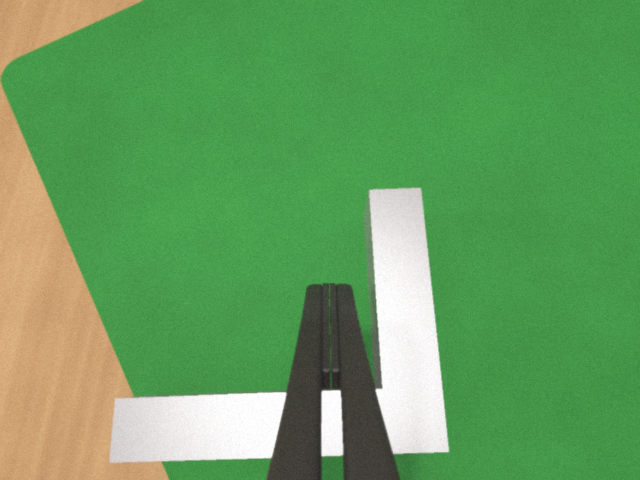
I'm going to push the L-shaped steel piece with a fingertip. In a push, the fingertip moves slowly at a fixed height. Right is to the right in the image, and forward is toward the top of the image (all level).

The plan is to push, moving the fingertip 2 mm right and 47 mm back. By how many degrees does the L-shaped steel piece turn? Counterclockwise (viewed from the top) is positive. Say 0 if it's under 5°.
0

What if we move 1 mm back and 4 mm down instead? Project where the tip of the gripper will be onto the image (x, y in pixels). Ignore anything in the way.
(329, 294)

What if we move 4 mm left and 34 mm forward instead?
(317, 189)

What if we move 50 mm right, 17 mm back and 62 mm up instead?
(622, 322)

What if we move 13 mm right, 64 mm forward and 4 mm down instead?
(363, 119)

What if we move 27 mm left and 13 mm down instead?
(252, 298)
